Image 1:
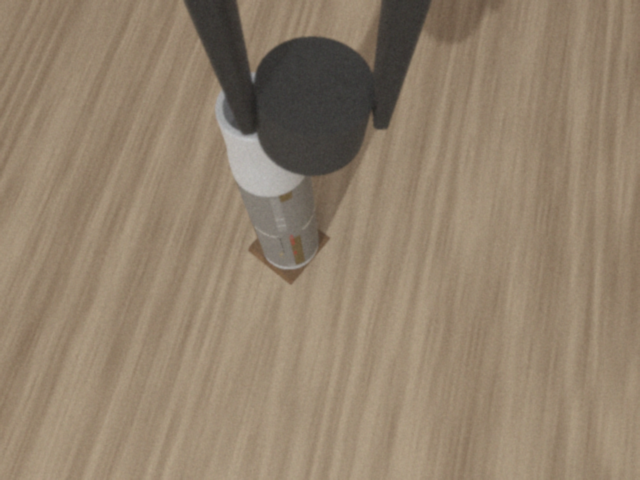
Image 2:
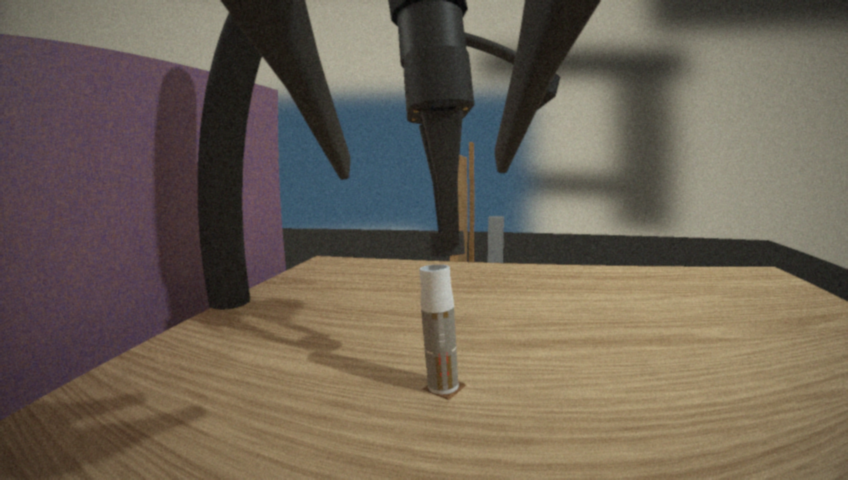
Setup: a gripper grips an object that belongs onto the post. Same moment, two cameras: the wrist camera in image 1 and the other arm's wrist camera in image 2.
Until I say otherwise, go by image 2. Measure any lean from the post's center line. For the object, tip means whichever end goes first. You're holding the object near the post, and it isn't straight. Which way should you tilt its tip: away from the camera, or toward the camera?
away
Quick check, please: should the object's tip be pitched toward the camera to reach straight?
No
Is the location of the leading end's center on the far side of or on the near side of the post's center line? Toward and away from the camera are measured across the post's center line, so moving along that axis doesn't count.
Far side
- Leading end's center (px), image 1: [310, 128]
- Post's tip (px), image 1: [256, 104]
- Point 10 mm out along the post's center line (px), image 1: [251, 85]
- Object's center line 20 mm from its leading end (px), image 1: [314, 87]
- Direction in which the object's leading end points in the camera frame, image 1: [-0.06, 0.38, 0.92]
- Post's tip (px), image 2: [434, 267]
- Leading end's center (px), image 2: [447, 254]
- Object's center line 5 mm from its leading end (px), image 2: [447, 249]
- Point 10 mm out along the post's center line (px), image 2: [433, 256]
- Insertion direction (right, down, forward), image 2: [0.08, 0.99, 0.14]
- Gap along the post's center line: 7 mm
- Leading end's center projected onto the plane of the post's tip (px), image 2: [448, 262]
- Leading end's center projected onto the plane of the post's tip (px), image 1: [311, 141]
